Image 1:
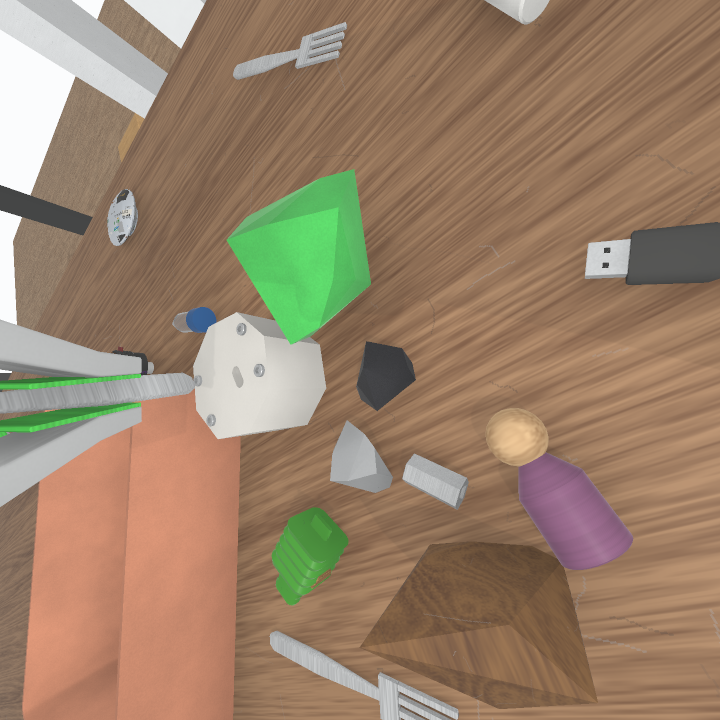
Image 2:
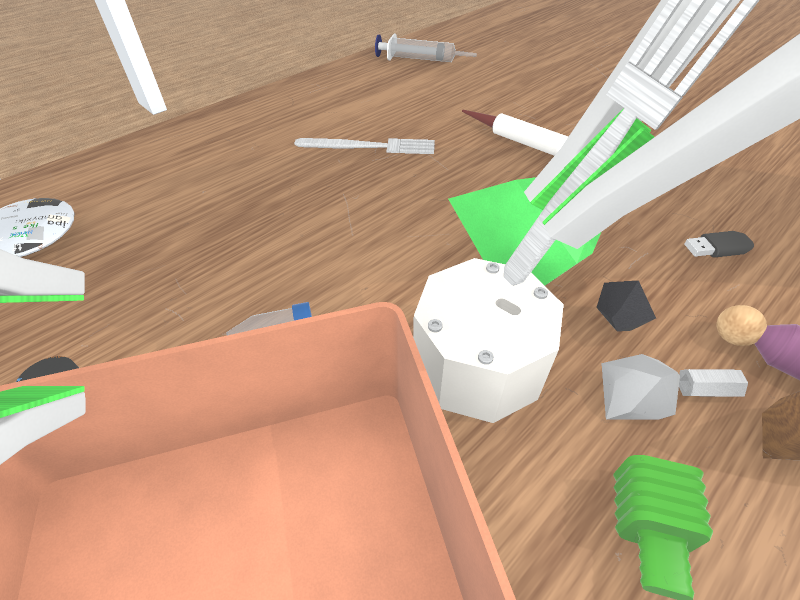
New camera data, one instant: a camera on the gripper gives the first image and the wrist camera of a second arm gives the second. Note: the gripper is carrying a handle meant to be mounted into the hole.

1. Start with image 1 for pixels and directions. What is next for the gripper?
Swing the handle's back end 5° toward the top of the picture and 18° further from the camera, pivoting on its leading end. Roll it 11° anticlockwise, as seen from its back end. Shift the handle 3 mm toward the top of the picture and 5 mm nearer to the camera. Then push it straight in.
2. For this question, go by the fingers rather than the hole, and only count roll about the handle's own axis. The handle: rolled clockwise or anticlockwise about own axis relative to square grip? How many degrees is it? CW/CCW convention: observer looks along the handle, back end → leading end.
26° anticlockwise
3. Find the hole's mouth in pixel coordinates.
(237, 376)
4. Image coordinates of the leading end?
(191, 382)
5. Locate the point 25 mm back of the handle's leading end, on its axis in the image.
(142, 387)
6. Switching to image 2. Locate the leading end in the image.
(509, 280)
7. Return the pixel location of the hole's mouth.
(508, 306)
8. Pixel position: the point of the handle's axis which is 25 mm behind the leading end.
(541, 236)
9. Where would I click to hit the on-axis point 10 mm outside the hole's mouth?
(512, 291)
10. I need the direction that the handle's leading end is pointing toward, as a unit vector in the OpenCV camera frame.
[-0.31, 0.63, 0.71]
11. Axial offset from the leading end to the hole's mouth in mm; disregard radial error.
21 mm
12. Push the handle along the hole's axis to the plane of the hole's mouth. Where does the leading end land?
(501, 313)
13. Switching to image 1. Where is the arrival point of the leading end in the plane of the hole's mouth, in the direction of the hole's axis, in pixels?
(231, 382)
